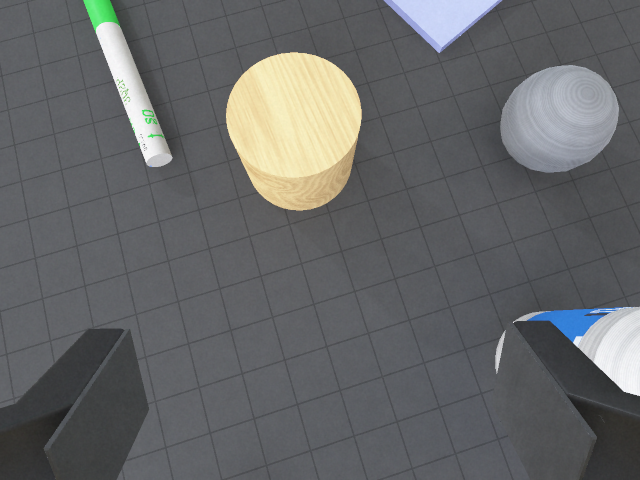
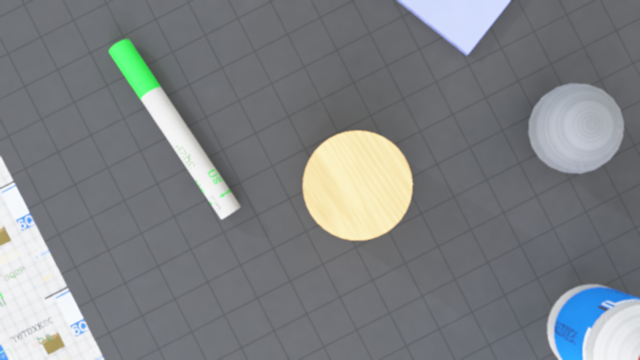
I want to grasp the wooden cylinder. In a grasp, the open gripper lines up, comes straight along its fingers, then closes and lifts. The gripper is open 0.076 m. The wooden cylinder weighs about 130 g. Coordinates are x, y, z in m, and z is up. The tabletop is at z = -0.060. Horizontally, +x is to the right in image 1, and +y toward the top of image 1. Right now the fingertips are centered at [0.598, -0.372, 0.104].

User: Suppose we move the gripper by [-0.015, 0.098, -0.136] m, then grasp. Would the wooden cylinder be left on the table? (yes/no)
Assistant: no

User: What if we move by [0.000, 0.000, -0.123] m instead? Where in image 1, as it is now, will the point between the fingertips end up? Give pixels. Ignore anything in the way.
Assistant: [319, 341]

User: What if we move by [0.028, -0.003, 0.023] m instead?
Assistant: [498, 404]

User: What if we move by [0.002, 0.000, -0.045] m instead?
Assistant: [324, 352]

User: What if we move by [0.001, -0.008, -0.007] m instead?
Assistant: [326, 400]

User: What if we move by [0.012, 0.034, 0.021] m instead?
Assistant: [386, 179]
